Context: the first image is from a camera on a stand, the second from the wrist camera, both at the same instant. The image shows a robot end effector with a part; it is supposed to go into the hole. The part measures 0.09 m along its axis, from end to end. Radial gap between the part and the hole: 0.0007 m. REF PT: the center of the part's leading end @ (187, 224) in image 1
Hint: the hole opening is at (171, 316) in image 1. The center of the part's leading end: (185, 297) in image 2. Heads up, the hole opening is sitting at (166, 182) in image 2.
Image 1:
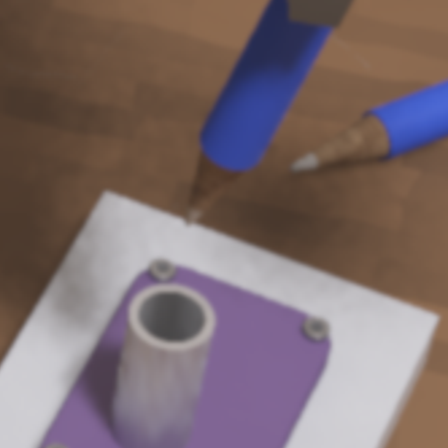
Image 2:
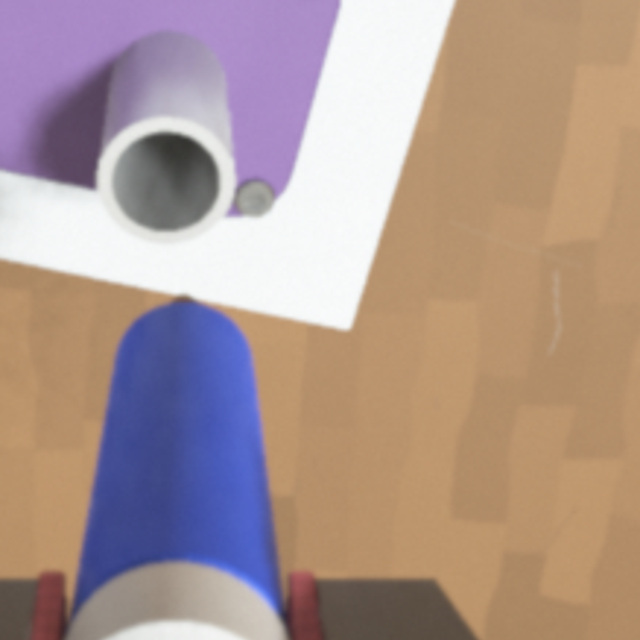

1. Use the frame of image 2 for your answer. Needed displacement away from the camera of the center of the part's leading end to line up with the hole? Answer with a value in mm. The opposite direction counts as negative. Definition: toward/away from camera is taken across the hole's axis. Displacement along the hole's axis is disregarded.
0

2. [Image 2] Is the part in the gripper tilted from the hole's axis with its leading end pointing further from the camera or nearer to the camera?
further

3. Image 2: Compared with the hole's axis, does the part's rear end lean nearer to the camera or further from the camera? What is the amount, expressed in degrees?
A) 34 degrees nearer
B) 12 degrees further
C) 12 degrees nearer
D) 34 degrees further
C

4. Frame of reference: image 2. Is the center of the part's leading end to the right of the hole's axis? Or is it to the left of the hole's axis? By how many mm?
2 mm right

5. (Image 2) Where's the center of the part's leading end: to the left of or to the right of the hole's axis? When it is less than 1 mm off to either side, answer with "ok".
right

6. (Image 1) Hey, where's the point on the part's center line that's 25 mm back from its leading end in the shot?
(228, 148)

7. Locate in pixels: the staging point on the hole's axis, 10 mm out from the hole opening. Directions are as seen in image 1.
(177, 287)

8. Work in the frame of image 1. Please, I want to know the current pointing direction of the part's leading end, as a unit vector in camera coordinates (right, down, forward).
[-0.24, 0.57, 0.78]

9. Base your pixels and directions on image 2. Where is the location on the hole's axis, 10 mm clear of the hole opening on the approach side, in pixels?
(165, 212)

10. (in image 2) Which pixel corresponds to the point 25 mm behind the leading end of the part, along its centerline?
(183, 364)

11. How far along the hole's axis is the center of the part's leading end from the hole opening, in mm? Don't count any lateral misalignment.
33 mm

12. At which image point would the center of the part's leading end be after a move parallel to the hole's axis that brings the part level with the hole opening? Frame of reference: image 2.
(184, 185)

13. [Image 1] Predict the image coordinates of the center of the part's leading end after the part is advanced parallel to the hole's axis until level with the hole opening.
(168, 324)
